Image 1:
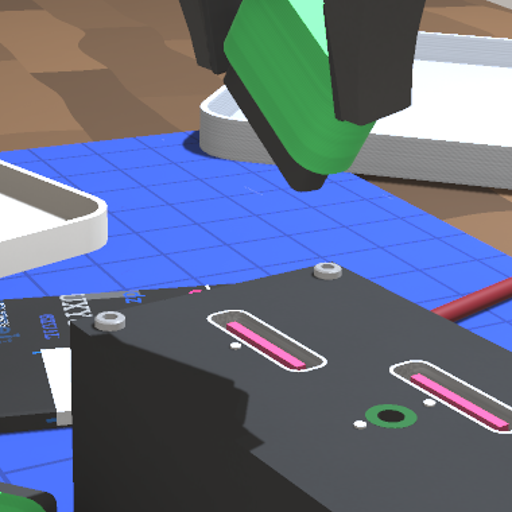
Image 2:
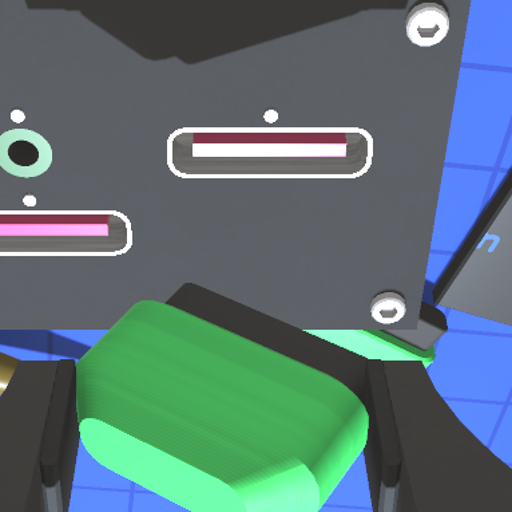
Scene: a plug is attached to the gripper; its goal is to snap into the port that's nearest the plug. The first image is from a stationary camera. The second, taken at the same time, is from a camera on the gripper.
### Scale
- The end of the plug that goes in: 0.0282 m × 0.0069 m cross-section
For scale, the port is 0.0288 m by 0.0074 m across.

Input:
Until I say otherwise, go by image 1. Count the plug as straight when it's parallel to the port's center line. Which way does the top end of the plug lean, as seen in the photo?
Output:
Right
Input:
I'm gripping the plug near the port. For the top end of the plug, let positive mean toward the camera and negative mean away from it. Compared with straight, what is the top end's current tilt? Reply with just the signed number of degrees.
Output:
27
